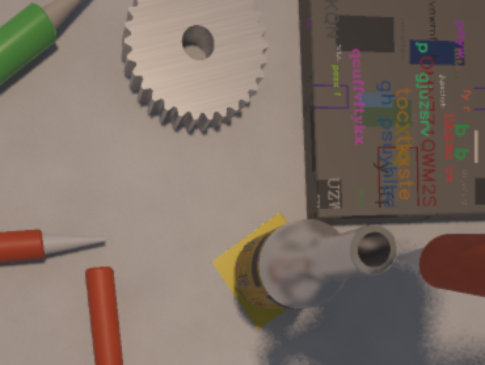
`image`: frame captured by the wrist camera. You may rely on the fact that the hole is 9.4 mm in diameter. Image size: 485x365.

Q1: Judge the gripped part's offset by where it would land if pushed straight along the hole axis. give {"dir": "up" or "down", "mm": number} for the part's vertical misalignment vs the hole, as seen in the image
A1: {"dir": "down", "mm": 3.4}
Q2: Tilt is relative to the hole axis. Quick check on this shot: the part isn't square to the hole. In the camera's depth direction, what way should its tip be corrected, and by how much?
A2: Toward the camera, 7.8°
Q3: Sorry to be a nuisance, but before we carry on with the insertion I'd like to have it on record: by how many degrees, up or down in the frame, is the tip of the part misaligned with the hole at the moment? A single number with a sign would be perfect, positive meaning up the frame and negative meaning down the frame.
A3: +5.3°
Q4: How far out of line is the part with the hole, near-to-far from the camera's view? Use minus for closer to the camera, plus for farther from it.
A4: +5.2 mm
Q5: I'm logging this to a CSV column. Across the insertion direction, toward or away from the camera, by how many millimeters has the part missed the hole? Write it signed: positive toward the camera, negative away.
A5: -5.2
